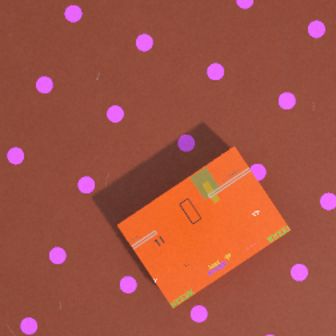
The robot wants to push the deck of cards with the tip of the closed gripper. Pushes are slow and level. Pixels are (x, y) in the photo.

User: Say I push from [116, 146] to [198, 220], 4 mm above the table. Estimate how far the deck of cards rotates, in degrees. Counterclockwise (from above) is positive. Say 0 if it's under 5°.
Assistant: 0
